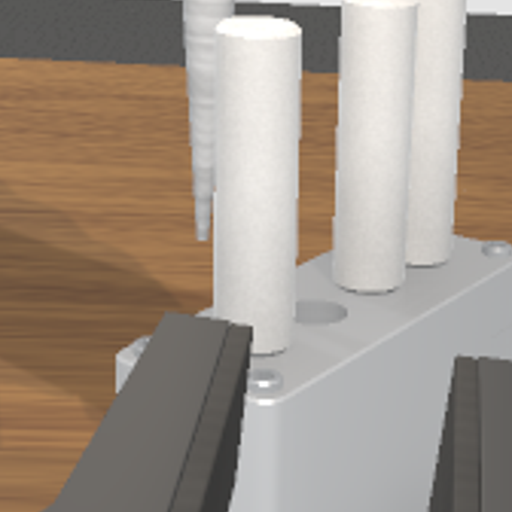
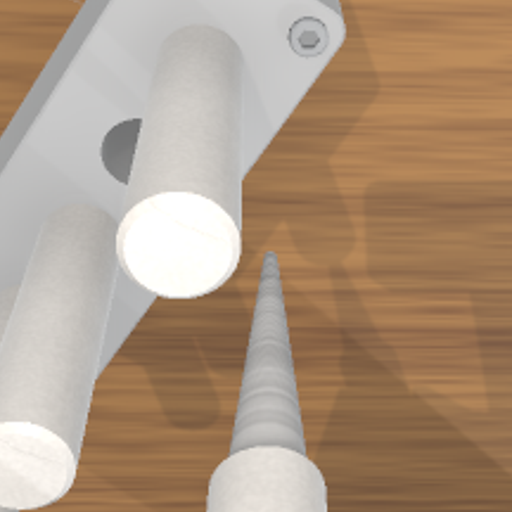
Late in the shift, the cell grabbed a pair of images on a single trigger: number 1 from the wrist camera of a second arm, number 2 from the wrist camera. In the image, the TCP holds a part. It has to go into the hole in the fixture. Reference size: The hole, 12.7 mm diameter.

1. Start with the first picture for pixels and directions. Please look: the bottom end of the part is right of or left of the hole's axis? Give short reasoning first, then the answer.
Tip at (202, 239), hole at (314, 312)
Gap along the axis ≈ 8.6 mm
Pushed straight in, it lands at (202, 281)
Its miss has a component of 112.4 px left
Scale that way ≈ 5.28 px/mm
Offset = 112.4 / 5.28 = 21.3 mm
Answer: left
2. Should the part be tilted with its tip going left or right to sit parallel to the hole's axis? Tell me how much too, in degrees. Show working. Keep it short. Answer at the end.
Tip at (202, 239)
30 mm back along its center line: (206, 88)
If it were straight, that would be at (203, 87)
The difference has a component of 3.4 px right
At about 5.44 px/mm, that's 3.4 / 5.44 = 0.6 mm
Its back end leans asin(0.6 / 30) = 1° that way, so its tip points left
Answer: 1° right
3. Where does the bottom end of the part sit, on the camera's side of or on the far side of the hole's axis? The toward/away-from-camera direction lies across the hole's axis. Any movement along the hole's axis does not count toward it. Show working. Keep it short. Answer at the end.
The first picture: tip at (202, 239), hole at (314, 312)
The second picture: tip at (270, 256), hole at (139, 153)
Let g be the gap along the axis, d the offset away from the first picture's camera, and s the offset to the right in the first picture
s ≈ -21.3 mm
In the first picture it looks 13.5 mm out along the axis: 0.93 g + 0.37 d + 0.01 s = 13.5
In the second picture it looks 12.4 mm out along the axis: 0.45 g + 0.86 d + 0.24 s = 12.4
Solving: g = 8.4 mm, d = 16.0 mm
Answer: far side
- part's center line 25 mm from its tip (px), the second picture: (269, 347)
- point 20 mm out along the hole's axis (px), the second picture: (126, 212)
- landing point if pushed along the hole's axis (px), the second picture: (269, 230)
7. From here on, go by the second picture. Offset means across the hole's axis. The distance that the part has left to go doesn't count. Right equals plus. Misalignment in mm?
23.2 mm
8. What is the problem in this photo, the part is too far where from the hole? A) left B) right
B
